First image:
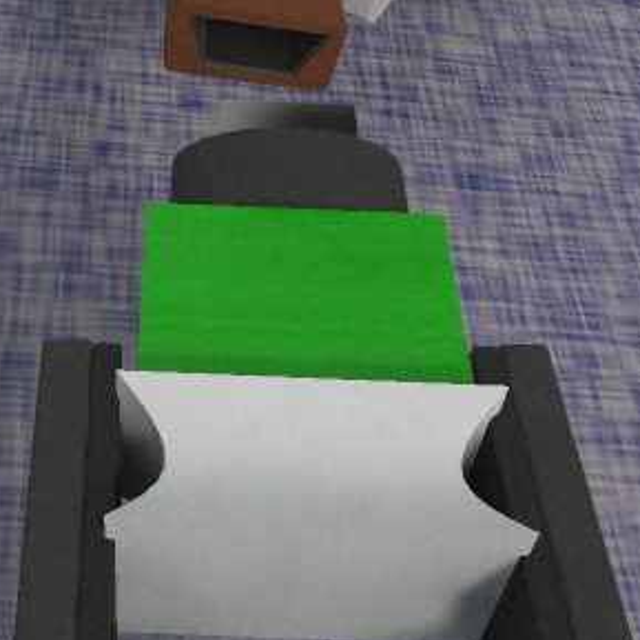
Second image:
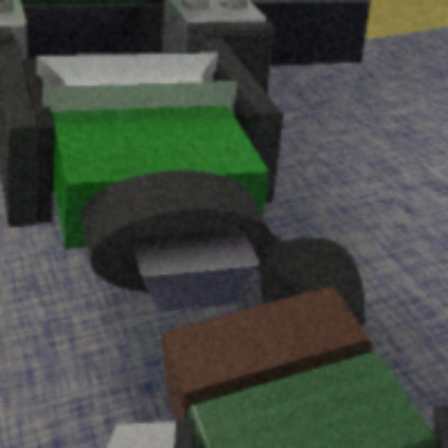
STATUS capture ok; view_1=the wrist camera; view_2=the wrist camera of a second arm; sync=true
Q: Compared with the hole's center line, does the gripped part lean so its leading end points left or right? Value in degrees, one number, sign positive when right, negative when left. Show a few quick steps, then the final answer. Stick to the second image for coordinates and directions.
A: Leading end at [200, 289]
50 mm back along its center line: [130, 112]
If it were straight, that would be at [120, 113]
The difference has a component of 10.1 px right
At about 6.01 px/mm, that's 10.1 / 6.01 = 1.7 mm
Its tail end leans asin(1.7 / 50) = 2° that way, so its leading end points left
Answer: -2
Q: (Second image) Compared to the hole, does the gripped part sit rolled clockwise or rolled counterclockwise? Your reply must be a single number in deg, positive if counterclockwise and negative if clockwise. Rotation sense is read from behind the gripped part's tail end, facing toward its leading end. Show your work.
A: Across its leading end, its midline runs from [145, 295] to [253, 284]
Matched to the hole, that would run from [145, 302] to [253, 277]
So it's rolled about 9° counterclockwise
Answer: 9
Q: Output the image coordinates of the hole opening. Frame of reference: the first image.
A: [254, 49]
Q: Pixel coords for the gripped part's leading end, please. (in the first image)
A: [284, 119]
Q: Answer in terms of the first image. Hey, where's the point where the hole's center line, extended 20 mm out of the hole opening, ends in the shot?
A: [264, 171]
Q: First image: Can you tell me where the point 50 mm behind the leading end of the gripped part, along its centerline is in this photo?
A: [306, 546]
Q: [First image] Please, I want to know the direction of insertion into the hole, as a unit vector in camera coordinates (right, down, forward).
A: [0.00, -0.71, 0.70]
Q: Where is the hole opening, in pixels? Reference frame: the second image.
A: [253, 345]
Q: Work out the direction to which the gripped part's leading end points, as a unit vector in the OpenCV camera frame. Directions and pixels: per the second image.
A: [0.29, 0.33, -0.90]
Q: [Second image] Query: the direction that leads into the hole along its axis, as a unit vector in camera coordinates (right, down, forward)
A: [0.33, 0.32, -0.89]
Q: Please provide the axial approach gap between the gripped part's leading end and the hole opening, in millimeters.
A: 11.4 mm
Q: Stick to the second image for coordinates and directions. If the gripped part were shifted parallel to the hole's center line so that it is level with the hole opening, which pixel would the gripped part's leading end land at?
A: [229, 352]
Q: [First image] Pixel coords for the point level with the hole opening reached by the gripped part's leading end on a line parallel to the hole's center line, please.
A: [277, 53]
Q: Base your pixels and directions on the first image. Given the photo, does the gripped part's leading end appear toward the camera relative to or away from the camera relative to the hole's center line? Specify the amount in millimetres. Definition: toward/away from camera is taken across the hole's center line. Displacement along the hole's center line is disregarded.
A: away, 0.9 mm
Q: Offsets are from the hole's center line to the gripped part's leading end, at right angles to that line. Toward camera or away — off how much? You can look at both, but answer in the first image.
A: 0.9 mm away from the camera.
